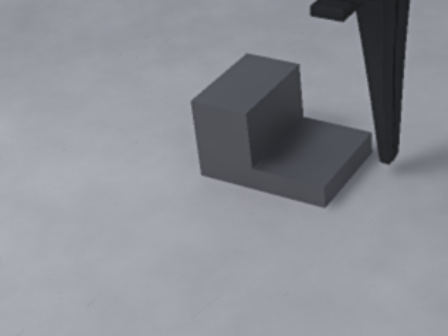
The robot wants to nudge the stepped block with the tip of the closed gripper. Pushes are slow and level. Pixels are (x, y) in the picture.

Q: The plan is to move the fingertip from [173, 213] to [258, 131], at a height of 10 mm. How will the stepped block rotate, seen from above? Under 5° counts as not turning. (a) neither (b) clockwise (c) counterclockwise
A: b
